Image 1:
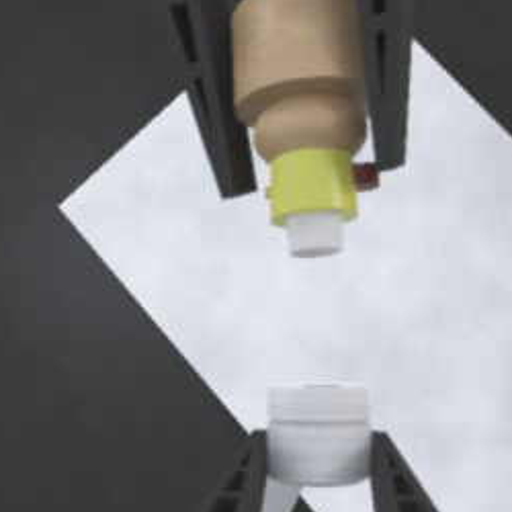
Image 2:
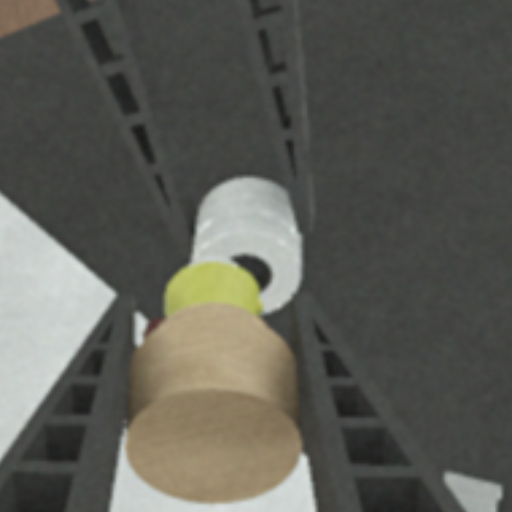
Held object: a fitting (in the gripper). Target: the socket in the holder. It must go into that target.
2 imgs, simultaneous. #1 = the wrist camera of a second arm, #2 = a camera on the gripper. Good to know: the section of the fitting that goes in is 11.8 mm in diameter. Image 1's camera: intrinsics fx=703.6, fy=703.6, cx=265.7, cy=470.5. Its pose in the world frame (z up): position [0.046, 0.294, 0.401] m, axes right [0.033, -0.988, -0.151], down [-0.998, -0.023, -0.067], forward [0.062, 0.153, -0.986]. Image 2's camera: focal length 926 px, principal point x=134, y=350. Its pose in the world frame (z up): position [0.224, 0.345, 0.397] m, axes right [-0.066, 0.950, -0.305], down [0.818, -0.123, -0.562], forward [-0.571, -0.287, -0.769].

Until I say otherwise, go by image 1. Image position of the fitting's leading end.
x=315, y=252
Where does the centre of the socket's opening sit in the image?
x=319, y=385
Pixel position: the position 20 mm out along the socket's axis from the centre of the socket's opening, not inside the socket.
x=320, y=303
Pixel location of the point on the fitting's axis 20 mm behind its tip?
x=310, y=154
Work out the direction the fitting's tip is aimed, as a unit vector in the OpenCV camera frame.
[0.06, 0.99, 0.12]
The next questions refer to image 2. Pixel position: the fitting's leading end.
x=212, y=277
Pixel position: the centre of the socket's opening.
x=245, y=275
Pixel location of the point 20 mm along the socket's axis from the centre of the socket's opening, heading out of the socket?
x=241, y=330
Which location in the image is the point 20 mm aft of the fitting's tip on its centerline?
x=212, y=343
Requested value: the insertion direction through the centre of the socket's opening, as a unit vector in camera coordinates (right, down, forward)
[0.13, -0.68, 0.72]
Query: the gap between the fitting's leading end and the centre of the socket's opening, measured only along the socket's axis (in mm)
28.4
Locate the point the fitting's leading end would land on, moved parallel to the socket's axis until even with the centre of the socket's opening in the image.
x=221, y=198
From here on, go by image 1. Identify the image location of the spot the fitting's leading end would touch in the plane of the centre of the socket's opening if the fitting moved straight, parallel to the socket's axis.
x=314, y=387
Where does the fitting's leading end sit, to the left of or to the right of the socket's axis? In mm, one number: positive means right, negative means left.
-1.2
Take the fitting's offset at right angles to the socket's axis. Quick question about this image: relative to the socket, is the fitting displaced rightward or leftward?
It's displaced leftward.
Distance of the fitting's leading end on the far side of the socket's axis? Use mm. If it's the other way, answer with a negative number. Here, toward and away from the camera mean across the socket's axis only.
-22.9
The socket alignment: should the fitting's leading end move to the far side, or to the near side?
far side
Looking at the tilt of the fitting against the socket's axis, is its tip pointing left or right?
right
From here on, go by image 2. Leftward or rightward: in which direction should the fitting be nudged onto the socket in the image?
Rightward
